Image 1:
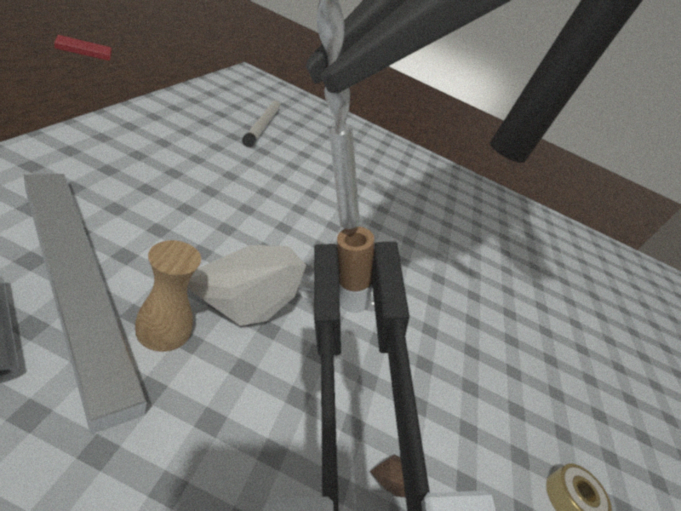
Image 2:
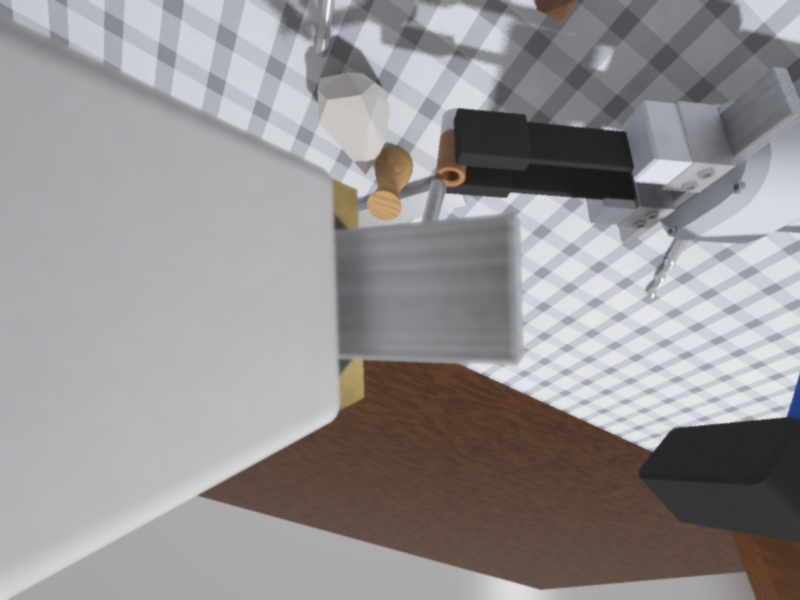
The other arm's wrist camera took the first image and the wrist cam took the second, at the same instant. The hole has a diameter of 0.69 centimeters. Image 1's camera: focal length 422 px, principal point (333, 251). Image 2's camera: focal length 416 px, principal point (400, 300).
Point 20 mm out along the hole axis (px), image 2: (445, 221)
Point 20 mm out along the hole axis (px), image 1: (356, 183)
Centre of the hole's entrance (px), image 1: (355, 238)
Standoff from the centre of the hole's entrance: 2.5 mm
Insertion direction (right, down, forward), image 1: [0.03, 0.74, 0.67]
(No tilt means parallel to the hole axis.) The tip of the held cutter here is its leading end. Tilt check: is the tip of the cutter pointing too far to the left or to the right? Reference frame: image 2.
right
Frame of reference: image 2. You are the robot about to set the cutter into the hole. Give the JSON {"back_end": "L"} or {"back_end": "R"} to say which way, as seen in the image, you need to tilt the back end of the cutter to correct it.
{"back_end": "R"}
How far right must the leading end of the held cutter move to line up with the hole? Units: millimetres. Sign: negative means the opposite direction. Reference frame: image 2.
3.9
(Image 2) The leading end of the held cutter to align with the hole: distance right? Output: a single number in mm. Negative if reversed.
3.9
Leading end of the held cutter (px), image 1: (349, 224)
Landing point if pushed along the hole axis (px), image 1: (349, 230)
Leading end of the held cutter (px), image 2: (439, 183)
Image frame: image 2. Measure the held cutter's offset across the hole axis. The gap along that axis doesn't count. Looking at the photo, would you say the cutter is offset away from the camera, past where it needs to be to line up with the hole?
Yes
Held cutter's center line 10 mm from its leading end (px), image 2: (433, 205)
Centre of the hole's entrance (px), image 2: (450, 177)
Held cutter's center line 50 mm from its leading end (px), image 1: (333, 52)
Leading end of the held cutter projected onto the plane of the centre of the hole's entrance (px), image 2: (440, 178)
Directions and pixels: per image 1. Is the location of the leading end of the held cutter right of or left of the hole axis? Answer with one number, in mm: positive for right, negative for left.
-1.8
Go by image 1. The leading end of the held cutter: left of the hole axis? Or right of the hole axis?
Left
